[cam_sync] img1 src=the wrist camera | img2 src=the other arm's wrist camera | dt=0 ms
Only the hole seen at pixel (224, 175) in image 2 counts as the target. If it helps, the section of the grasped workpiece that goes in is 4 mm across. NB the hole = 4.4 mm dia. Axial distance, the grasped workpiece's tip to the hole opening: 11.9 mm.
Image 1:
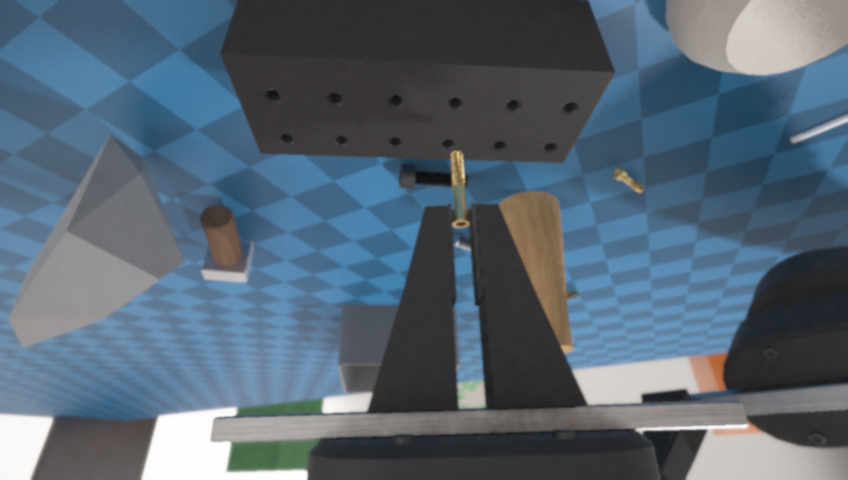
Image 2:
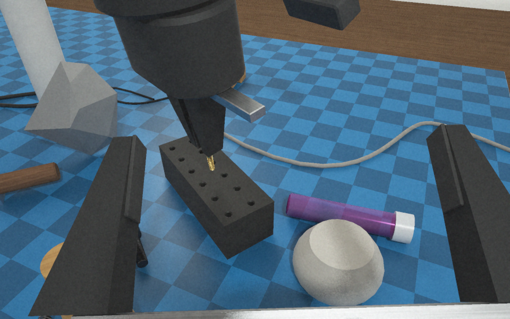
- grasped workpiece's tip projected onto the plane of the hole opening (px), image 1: (454,127)
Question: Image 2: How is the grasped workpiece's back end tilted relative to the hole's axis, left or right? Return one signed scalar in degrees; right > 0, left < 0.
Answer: -5
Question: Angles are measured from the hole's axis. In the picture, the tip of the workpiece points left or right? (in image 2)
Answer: right
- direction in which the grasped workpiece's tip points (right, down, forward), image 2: [0.10, 0.75, 0.65]
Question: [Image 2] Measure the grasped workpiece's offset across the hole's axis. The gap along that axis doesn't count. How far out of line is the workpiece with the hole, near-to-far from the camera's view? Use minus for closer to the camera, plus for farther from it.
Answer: -5.6 mm
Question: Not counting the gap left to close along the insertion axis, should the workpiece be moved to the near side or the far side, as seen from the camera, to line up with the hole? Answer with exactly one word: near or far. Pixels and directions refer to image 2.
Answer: far
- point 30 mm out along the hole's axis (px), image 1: (461,179)
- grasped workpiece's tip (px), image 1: (456,153)
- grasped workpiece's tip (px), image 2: (212,168)
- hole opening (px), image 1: (455,104)
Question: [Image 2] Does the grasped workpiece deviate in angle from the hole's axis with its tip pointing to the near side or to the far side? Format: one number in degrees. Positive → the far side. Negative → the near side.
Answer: 3
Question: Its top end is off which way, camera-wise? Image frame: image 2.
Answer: Toward the camera.
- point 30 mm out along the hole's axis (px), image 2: (221,144)
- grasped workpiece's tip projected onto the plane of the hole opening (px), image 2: (213,180)
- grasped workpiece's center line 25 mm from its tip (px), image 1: (460,222)
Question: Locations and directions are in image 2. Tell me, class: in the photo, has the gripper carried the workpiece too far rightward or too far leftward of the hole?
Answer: It has carried it too far leftward.
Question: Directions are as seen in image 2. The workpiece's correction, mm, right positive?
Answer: 8.5 mm
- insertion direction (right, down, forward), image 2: [0.01, 0.79, 0.61]
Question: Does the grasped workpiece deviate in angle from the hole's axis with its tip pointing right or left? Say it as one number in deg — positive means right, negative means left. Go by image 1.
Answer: 1
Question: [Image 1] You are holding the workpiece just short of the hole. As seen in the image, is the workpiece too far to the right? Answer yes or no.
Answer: No
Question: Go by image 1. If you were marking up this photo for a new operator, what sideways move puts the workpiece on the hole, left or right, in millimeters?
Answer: Right, 0.9 mm
